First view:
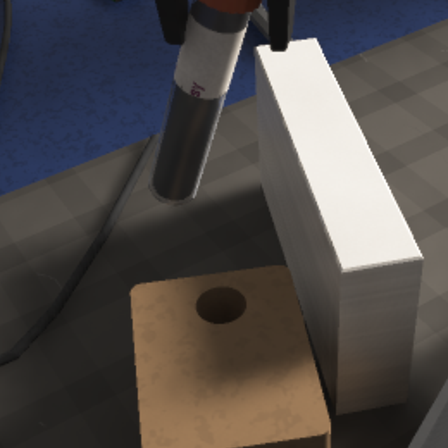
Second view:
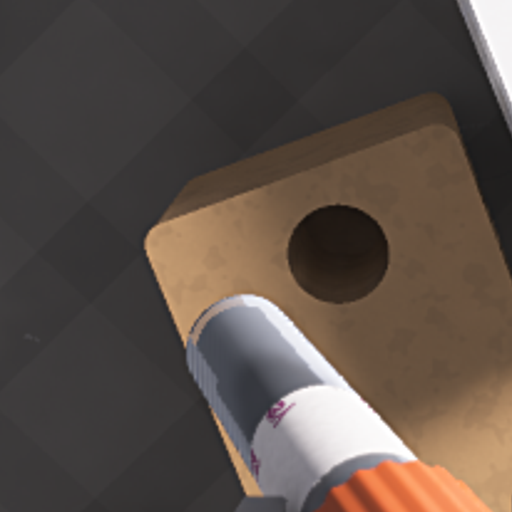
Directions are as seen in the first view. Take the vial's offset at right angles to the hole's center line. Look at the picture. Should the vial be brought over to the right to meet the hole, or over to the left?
right
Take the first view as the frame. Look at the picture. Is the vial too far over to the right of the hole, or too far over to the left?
left
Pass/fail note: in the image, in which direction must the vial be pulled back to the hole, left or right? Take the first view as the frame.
Right
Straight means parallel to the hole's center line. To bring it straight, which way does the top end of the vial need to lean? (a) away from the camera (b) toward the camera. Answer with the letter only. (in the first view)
a
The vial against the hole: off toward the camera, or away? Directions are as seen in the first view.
away
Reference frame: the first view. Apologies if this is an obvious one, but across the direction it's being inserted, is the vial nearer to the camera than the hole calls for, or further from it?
further
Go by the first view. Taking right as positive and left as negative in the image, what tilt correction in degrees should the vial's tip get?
16.5°
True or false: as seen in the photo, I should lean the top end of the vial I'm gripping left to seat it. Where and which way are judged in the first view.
True
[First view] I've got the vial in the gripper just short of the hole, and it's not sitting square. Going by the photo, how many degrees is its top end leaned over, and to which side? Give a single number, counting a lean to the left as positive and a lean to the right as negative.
-16.5°
